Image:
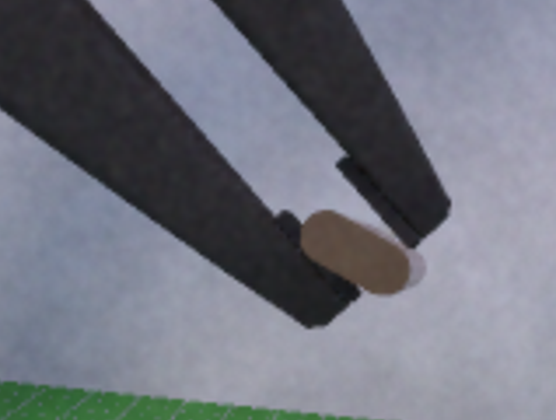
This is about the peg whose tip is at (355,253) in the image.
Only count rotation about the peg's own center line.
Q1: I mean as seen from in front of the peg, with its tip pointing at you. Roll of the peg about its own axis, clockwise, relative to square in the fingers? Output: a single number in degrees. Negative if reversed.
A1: -19
